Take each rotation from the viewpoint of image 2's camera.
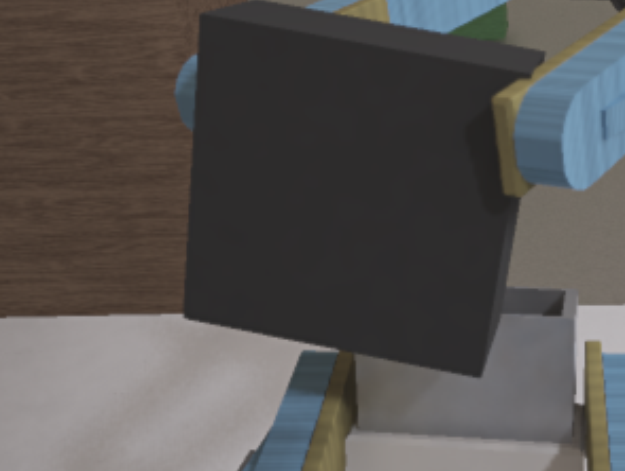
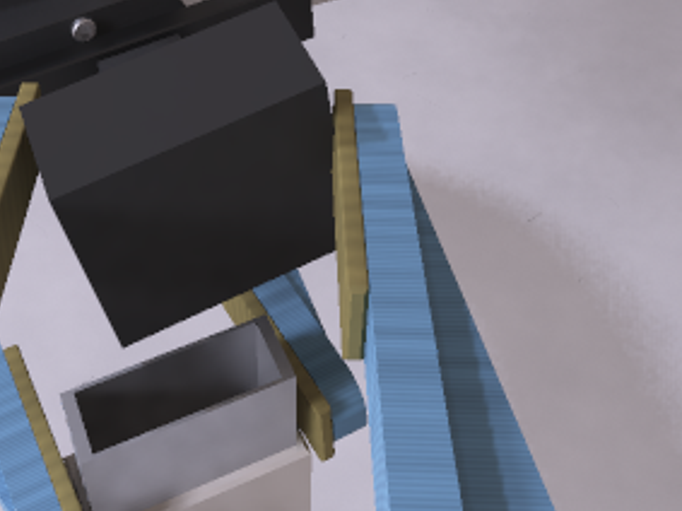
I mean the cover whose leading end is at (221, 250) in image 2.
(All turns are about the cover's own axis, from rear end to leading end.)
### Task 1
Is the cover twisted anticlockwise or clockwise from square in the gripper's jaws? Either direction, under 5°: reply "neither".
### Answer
Anticlockwise
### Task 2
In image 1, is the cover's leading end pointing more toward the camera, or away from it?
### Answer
Away
